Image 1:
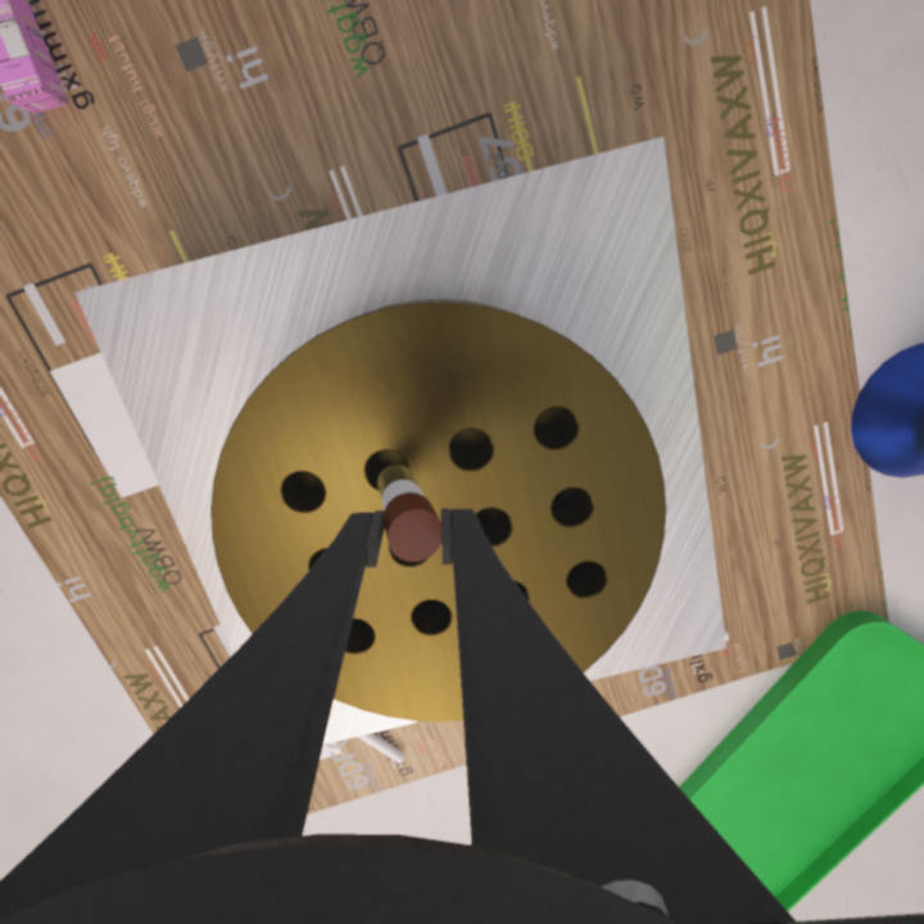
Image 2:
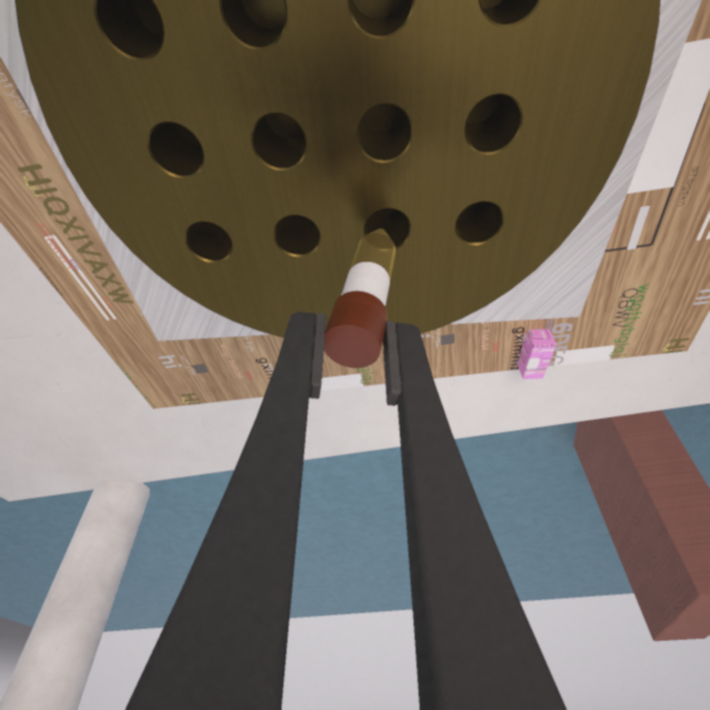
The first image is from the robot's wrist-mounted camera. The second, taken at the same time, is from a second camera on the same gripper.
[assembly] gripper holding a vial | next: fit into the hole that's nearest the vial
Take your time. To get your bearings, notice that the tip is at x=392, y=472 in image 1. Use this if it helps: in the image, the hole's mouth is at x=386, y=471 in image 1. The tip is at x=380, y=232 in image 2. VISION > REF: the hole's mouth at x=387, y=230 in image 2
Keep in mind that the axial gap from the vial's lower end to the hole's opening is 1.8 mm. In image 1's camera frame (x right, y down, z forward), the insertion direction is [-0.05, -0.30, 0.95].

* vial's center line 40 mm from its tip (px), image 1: x=410, y=521
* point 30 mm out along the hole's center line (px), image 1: x=377, y=507
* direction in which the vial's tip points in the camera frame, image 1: [-0.22, -0.27, 0.94]
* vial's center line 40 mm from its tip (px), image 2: x=358, y=320
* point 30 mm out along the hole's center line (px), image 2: x=393, y=292
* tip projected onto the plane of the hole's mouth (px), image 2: x=380, y=229
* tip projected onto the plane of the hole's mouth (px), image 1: x=393, y=470
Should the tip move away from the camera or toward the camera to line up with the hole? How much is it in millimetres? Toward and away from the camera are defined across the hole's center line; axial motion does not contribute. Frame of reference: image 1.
away, 0.6 mm
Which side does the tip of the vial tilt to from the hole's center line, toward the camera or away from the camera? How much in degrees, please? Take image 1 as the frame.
away, 3°
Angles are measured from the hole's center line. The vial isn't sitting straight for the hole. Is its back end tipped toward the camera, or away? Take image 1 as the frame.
Toward
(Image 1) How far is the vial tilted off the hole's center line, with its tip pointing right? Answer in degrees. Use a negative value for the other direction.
-9
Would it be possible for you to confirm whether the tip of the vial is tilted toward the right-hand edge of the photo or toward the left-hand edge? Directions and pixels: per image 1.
It is tilted toward the left-hand edge.
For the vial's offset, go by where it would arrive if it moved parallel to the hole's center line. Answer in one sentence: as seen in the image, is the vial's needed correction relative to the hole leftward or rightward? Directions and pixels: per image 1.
Its needed correction is leftward.
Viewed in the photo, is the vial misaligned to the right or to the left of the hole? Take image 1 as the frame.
Right
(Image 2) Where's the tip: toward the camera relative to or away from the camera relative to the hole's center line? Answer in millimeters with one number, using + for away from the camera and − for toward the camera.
-0.5
